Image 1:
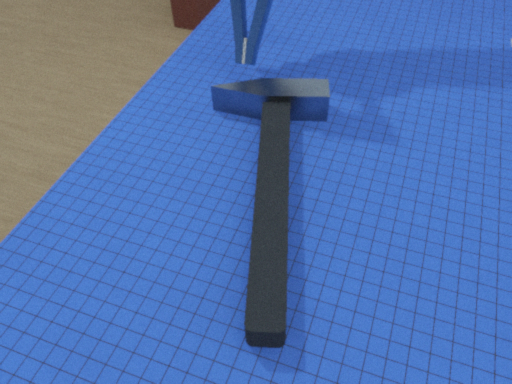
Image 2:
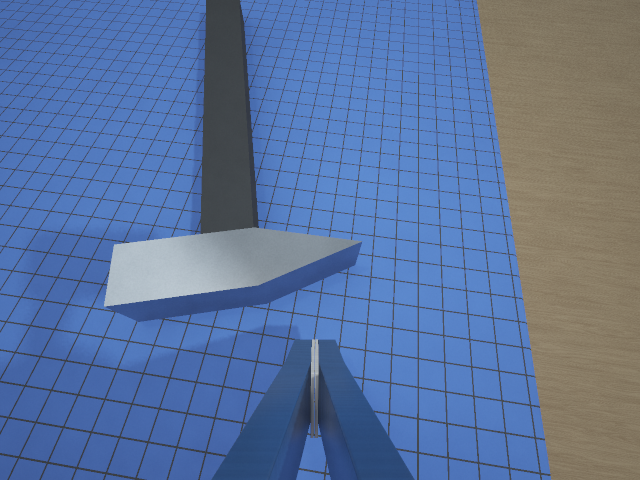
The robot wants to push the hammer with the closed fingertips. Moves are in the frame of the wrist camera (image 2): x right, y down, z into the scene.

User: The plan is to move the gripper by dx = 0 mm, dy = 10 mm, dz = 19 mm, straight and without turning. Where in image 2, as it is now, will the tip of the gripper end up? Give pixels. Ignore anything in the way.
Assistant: (314, 370)

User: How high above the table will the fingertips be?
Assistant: 0 mm

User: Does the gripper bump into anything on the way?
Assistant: Yes.
